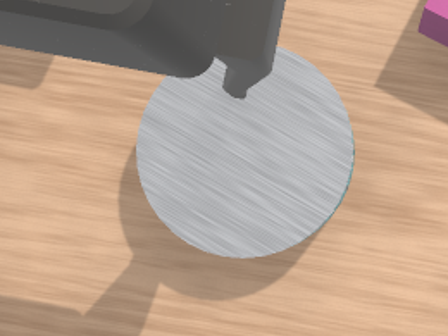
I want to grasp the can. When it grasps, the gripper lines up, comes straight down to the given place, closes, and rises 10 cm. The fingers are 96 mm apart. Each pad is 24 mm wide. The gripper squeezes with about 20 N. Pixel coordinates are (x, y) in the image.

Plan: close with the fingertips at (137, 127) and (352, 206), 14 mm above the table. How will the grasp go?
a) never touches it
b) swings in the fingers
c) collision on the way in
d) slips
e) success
e
